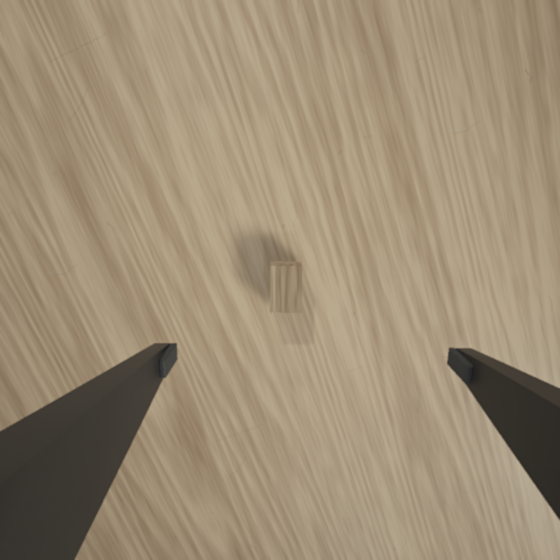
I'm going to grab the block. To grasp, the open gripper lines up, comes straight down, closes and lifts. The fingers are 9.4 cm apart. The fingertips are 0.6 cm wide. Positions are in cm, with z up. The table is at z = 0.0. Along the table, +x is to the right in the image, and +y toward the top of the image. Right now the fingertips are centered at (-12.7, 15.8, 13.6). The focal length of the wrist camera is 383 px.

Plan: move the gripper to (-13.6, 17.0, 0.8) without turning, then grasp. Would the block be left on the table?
Yes

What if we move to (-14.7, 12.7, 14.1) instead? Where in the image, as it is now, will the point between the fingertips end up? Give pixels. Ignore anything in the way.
(254, 441)

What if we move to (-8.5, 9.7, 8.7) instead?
(385, 425)

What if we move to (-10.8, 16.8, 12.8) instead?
(365, 319)

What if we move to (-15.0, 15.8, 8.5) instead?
(256, 308)
